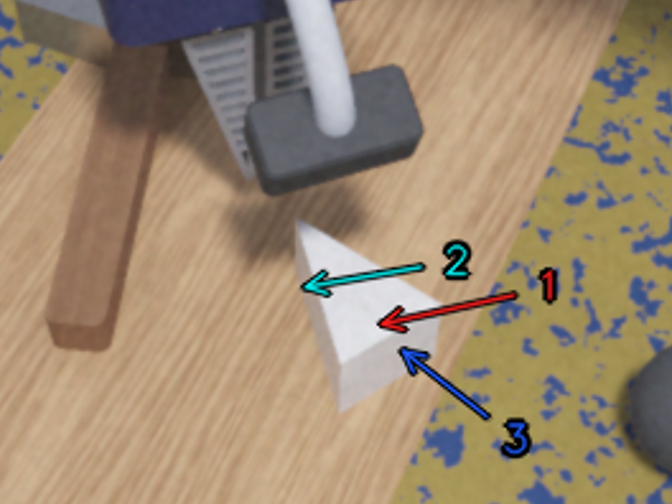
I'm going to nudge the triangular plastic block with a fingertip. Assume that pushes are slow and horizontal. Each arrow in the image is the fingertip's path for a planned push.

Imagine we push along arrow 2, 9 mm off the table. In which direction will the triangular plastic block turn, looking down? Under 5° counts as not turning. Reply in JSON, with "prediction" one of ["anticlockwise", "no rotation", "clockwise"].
{"prediction": "anticlockwise"}
